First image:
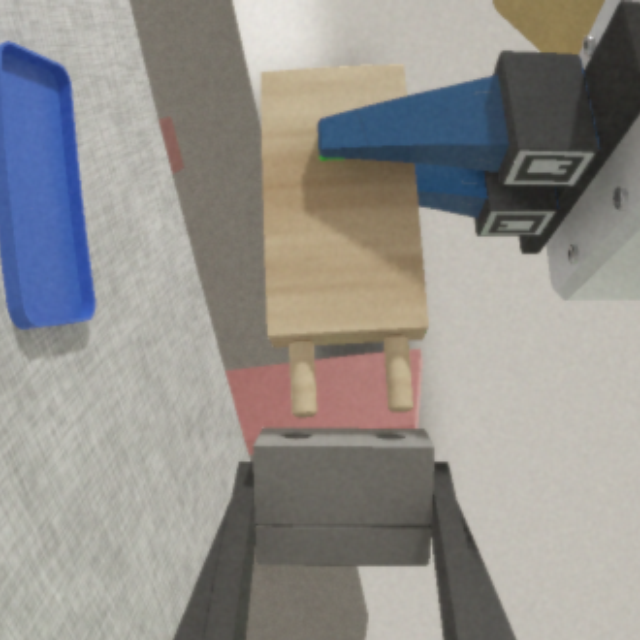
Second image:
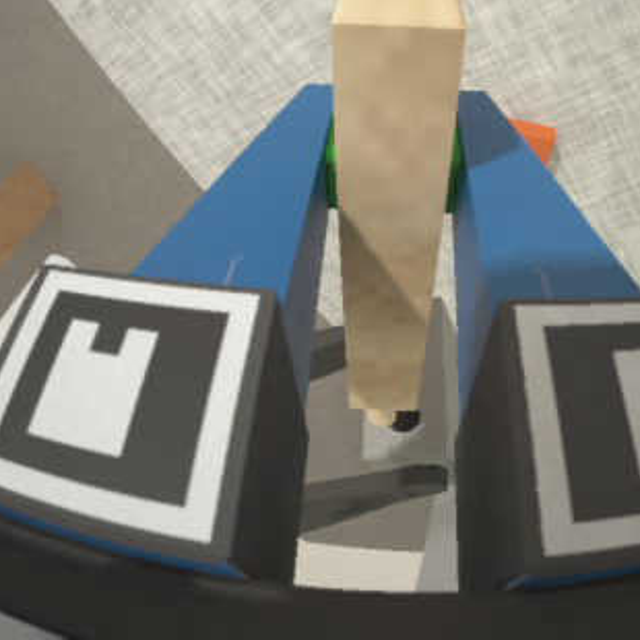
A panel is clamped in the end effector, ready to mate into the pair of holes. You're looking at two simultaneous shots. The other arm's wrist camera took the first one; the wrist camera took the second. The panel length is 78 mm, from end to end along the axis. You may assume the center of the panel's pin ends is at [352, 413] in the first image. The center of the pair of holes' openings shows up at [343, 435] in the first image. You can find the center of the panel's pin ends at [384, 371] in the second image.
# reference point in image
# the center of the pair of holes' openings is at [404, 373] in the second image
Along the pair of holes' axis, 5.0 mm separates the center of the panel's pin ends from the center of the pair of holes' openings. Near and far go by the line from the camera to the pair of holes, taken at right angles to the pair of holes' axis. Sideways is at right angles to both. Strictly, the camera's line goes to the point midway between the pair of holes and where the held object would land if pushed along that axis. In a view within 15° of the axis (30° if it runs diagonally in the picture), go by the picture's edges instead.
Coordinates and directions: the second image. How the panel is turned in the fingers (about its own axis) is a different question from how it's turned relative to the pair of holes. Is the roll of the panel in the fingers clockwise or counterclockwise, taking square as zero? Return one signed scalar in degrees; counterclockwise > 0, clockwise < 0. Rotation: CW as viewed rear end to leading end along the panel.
0
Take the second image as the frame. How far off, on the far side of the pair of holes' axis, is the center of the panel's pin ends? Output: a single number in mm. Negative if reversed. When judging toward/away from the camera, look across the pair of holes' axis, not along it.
0
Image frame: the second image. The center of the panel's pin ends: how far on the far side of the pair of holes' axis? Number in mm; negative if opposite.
0
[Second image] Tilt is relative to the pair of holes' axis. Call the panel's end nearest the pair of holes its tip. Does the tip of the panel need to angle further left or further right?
Further right
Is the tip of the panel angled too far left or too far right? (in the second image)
Too far left
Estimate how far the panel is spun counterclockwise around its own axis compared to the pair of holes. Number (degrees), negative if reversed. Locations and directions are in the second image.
0
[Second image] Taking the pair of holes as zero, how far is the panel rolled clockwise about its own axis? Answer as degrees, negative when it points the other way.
0
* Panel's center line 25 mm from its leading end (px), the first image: [345, 293]
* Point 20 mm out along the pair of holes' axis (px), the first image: [344, 337]
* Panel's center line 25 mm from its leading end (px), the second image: [387, 294]
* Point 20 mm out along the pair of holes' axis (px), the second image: [373, 324]
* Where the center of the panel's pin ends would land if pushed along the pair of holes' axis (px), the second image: [391, 382]
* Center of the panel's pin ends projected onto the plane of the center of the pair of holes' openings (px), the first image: [352, 438]
